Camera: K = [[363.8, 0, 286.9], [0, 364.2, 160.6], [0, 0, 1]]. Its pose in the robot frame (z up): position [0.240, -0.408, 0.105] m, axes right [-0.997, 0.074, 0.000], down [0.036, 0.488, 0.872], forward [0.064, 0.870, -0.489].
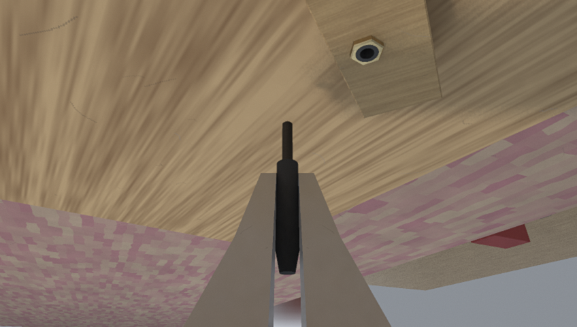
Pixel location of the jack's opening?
[367, 53]

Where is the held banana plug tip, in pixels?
[287, 123]

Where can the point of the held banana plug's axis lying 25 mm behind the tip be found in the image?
[287, 181]

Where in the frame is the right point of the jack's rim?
[374, 52]

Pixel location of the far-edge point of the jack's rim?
[366, 58]

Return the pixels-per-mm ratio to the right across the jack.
3.3

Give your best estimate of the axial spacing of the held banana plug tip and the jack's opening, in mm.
1

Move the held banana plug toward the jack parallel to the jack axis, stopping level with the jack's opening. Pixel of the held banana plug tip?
[287, 120]

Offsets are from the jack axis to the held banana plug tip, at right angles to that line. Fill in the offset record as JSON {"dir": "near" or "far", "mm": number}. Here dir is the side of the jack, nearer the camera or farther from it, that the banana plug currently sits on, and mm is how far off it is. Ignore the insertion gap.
{"dir": "far", "mm": 31}

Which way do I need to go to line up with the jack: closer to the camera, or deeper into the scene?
Closer to the camera.

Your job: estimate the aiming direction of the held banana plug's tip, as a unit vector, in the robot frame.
[0.00, 0.00, -1.00]

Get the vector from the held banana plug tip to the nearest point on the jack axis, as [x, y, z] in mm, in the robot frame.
[-26.8, -32.6, 0.0]

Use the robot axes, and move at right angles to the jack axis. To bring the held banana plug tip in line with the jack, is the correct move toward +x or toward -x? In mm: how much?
27 mm -x

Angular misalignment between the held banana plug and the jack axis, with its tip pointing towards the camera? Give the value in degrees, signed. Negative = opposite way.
0.0

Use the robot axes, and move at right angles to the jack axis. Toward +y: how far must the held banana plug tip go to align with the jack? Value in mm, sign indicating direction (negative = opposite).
-33

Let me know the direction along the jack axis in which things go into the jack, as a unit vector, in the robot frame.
[0.00, 0.00, -1.00]
